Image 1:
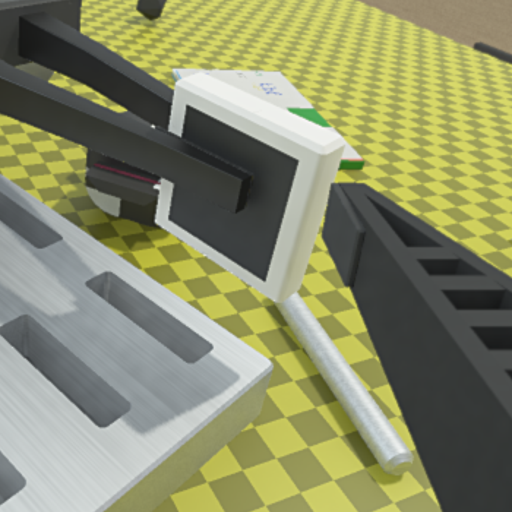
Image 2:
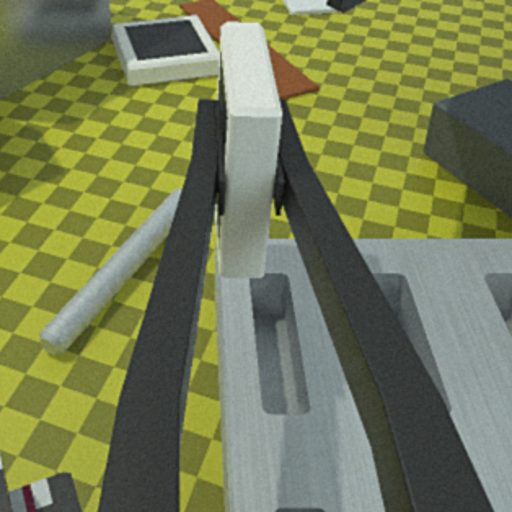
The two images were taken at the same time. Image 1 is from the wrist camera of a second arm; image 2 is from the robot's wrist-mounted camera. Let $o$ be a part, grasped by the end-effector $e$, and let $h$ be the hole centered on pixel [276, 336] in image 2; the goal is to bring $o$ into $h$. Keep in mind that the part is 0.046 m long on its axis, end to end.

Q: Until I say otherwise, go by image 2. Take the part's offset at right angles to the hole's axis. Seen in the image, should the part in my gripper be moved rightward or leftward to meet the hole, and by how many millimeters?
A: Rightward, 13 mm
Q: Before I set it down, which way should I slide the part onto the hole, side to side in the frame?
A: Right
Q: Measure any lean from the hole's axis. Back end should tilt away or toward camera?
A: toward
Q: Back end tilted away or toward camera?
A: away
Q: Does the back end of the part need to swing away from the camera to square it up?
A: No
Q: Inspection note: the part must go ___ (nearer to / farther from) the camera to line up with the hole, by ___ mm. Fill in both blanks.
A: Nearer to, 14 mm
